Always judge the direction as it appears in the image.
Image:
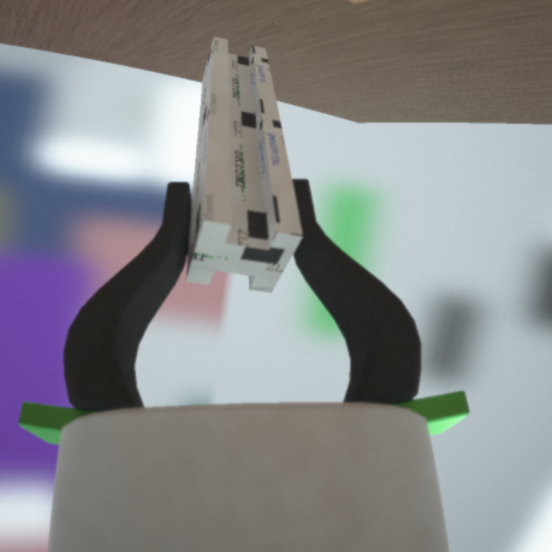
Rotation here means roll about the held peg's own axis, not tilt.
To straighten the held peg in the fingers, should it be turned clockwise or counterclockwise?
Counterclockwise
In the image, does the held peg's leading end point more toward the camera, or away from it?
Away
